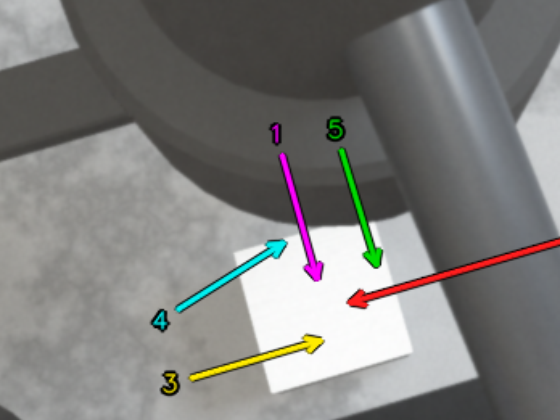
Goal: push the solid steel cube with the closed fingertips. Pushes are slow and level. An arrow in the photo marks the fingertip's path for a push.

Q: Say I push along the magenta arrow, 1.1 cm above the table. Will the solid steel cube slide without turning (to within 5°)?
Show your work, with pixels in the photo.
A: The push goes from (282, 155) to (316, 278).
In the photo, it goes mostly down.
The center of mass is at (325, 307).
The push's line passes through the center of mass.
Pushing down, through the center of mass, slides it with almost no turn.
Answer: Yes.
